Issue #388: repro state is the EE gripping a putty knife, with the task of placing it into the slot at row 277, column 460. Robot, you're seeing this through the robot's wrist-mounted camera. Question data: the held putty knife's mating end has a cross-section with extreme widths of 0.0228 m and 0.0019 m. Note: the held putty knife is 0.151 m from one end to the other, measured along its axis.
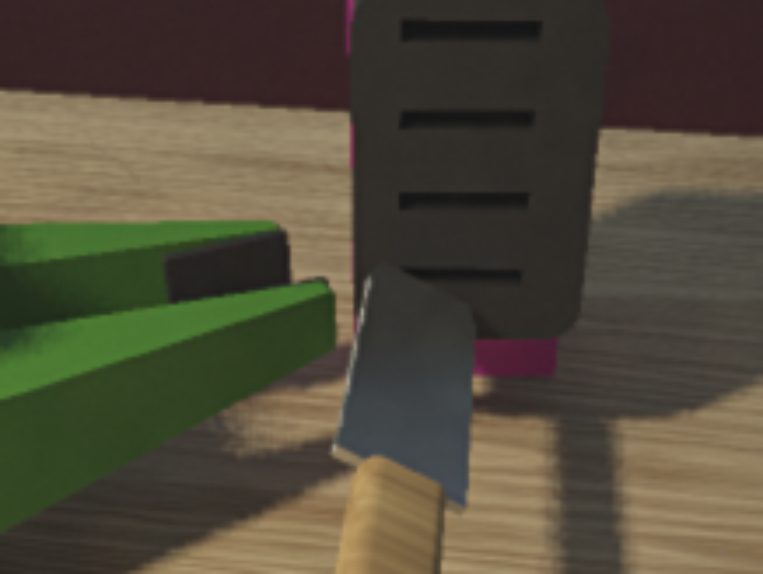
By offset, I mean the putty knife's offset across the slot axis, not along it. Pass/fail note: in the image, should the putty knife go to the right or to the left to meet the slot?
To the right
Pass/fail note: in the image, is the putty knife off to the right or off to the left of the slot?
Off to the left
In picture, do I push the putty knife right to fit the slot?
Yes
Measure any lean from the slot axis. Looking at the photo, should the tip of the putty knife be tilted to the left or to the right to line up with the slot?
To the left.
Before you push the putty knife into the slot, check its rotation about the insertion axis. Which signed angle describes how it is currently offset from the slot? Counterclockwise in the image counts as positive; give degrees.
-28°
